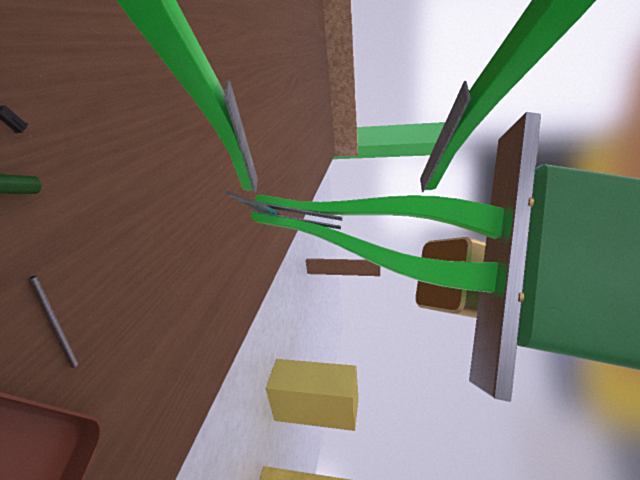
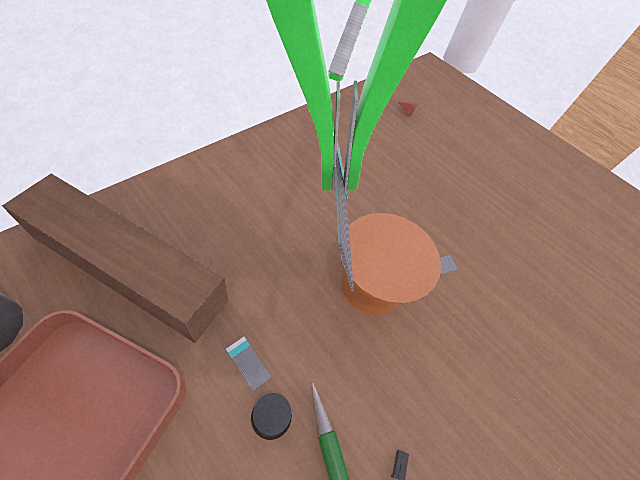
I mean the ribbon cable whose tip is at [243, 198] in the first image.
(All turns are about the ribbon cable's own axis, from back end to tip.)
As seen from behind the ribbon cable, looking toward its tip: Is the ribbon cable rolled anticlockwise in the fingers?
Yes
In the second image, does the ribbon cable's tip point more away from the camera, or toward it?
Away
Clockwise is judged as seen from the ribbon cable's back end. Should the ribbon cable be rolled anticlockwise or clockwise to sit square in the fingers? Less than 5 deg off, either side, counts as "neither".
Clockwise
